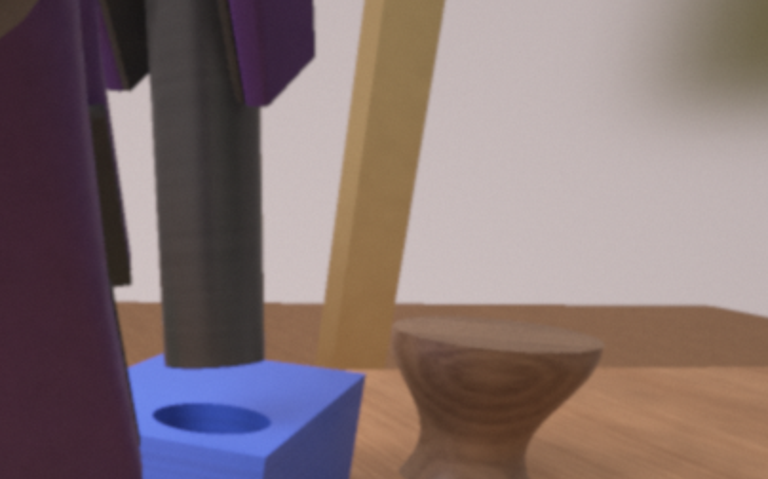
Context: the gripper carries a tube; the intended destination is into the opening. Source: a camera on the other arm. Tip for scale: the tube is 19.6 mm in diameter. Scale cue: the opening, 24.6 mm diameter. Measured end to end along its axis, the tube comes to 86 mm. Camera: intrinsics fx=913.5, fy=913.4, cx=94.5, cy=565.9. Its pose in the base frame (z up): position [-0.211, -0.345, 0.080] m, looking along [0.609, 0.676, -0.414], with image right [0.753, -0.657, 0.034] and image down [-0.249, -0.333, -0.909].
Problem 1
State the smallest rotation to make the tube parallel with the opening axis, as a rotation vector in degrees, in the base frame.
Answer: [8, 1, 0]
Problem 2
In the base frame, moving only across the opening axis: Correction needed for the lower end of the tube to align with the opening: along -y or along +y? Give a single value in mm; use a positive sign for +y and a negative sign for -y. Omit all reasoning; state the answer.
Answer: 3.3
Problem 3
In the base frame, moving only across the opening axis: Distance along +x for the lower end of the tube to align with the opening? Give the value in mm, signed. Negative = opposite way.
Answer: 4.5
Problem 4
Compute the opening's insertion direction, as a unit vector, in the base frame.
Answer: [0.00, 0.00, -1.00]
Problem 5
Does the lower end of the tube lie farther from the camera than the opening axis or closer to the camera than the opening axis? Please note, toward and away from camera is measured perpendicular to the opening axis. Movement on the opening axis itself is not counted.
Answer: closer
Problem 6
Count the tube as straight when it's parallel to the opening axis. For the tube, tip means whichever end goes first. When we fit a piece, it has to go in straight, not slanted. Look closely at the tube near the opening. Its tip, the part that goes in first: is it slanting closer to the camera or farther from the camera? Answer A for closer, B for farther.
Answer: A
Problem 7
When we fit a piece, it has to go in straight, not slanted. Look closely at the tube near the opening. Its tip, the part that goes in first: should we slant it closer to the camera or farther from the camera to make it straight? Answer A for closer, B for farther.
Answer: B
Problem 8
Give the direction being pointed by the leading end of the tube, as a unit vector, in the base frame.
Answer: [0.02, -0.14, -0.99]
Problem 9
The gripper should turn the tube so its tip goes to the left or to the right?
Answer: So the tip goes to the left.
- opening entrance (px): (211, 417)
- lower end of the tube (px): (214, 362)
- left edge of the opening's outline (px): (152, 413)
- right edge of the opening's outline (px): (271, 422)
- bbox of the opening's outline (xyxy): [152, 402, 271, 434]
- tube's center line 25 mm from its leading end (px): (209, 226)
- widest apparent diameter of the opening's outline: 119 px
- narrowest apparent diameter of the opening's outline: 31 px
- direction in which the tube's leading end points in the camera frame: [0.08, 0.94, 0.33]
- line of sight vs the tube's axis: 83°
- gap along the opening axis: 12.7 mm
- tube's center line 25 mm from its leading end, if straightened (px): (226, 226)
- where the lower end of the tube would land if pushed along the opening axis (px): (208, 424)
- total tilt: 8°
